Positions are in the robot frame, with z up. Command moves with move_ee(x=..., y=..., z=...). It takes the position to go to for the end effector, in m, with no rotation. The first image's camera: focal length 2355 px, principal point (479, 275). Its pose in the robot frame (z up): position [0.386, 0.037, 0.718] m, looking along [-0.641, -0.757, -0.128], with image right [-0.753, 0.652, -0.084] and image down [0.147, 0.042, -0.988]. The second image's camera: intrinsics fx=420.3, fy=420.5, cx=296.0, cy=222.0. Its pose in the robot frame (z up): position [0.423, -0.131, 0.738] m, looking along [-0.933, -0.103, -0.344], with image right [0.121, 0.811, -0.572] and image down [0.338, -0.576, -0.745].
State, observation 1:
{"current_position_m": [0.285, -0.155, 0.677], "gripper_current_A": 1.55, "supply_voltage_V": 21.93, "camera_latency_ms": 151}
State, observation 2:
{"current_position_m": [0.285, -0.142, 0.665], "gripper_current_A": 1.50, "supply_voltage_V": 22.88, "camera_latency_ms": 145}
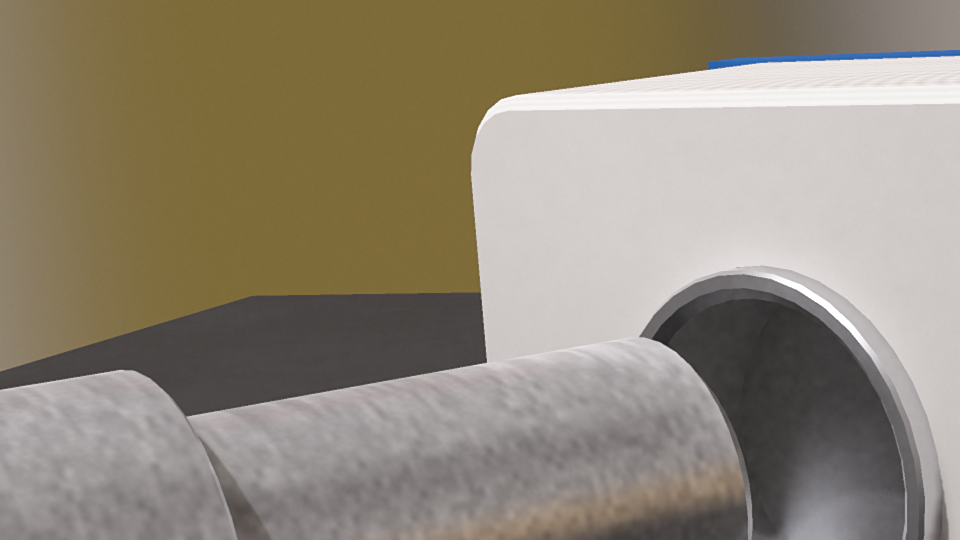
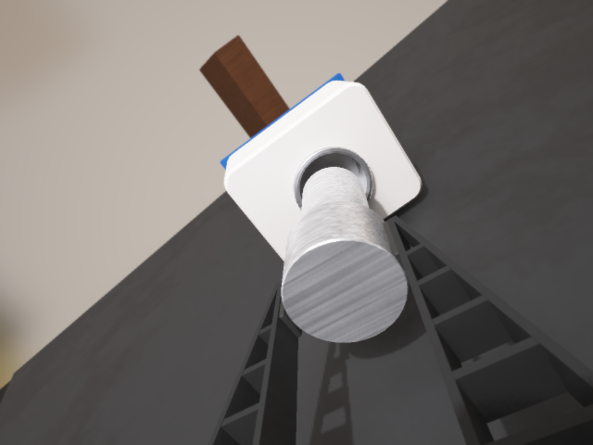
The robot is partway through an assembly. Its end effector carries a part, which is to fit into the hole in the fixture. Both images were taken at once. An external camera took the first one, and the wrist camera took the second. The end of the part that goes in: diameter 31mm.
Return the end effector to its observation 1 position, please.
move_ee(x=0.285, y=-0.155, z=0.677)

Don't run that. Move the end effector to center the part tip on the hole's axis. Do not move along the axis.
move_ee(x=0.285, y=-0.139, z=0.664)
